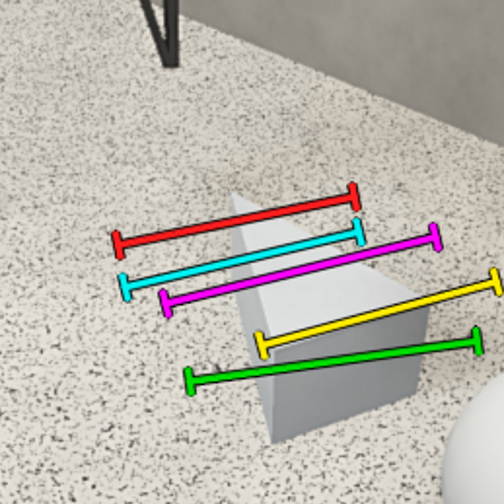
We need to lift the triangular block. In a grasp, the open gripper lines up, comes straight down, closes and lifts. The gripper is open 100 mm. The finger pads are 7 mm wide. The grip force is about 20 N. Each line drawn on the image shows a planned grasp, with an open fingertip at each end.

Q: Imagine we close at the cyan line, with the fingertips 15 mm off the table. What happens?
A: It's held firmly, and lifts cleanly.
